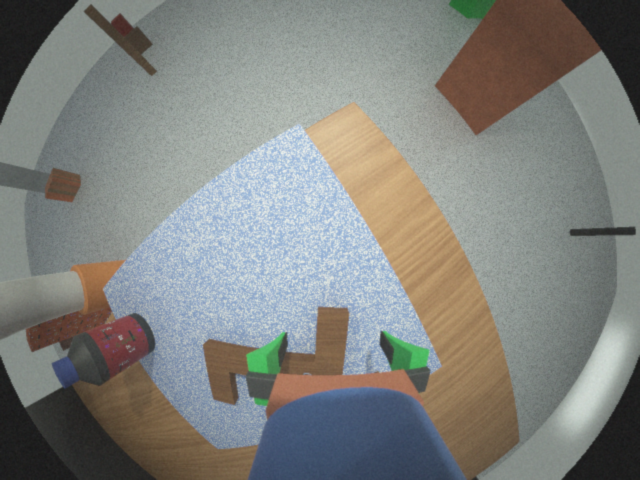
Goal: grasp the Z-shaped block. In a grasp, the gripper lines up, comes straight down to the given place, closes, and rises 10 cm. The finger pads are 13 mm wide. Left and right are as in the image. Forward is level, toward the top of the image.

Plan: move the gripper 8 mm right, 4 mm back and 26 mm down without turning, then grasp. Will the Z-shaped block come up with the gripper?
No
